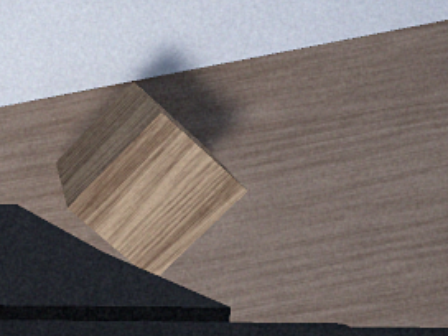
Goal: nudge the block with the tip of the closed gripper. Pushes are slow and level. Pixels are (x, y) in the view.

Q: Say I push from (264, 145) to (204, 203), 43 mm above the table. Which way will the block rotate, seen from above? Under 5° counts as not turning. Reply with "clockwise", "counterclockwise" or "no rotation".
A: clockwise
